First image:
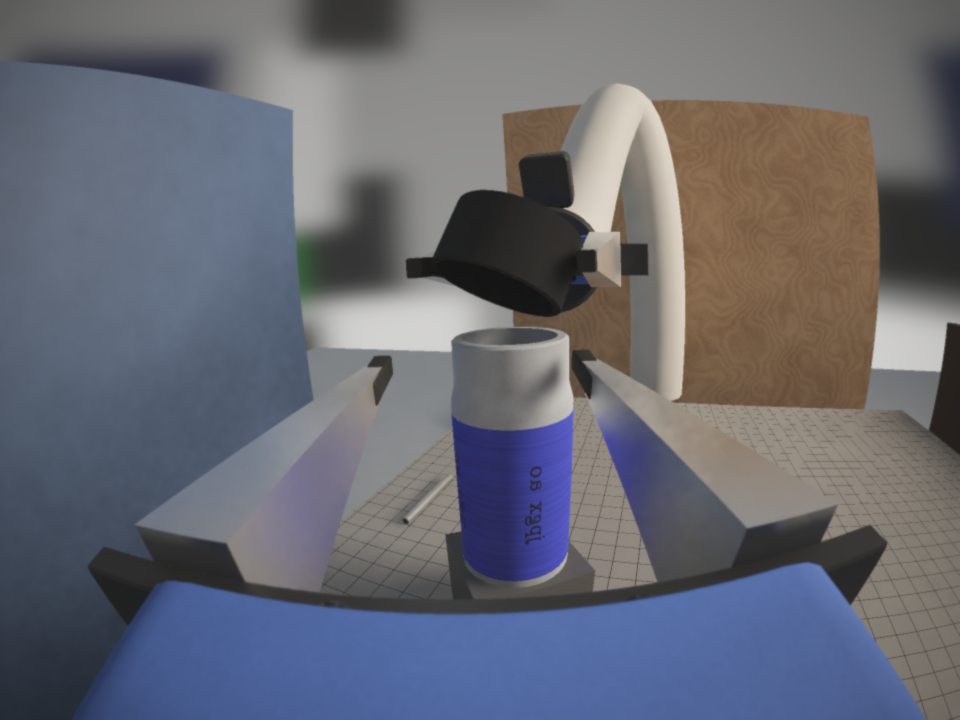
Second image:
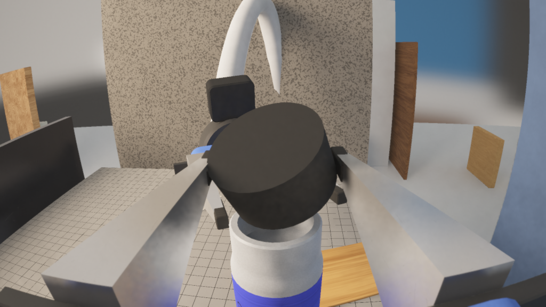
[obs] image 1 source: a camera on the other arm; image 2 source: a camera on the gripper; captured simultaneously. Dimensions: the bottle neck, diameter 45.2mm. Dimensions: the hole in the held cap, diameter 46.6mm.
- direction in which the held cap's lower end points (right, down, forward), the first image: [-0.37, 0.93, -0.08]
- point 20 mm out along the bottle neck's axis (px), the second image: (274, 182)
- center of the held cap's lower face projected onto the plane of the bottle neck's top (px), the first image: (496, 337)
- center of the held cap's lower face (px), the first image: (494, 289)
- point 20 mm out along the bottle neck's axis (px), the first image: (507, 283)
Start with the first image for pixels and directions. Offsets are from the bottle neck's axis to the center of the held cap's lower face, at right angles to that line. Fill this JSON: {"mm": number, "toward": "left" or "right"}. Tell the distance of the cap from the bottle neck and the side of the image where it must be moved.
{"mm": 4.9, "toward": "right"}
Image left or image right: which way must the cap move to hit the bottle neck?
Image right
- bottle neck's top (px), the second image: (275, 220)
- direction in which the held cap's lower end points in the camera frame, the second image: [0.34, 0.67, 0.66]
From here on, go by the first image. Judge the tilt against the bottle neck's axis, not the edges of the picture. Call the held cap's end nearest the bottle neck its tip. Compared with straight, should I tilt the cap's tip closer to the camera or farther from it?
Farther from the camera.
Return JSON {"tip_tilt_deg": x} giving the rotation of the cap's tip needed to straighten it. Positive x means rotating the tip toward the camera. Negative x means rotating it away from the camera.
{"tip_tilt_deg": -19}
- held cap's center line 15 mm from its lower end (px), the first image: (508, 253)
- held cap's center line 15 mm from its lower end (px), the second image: (272, 161)
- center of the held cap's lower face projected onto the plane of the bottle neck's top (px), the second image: (283, 215)
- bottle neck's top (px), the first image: (509, 335)
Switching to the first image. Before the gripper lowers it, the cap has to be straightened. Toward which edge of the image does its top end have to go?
Left
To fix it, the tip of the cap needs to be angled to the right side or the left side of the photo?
It needs to be angled to the right side.
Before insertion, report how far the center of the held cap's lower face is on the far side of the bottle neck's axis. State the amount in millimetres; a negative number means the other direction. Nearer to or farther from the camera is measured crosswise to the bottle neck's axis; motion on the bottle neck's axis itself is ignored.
-3.0
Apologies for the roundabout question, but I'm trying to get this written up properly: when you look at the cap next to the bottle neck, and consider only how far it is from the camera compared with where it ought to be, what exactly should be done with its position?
Move it farther from the camera
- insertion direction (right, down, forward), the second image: [0.03, 0.94, 0.34]
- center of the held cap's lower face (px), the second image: (283, 182)
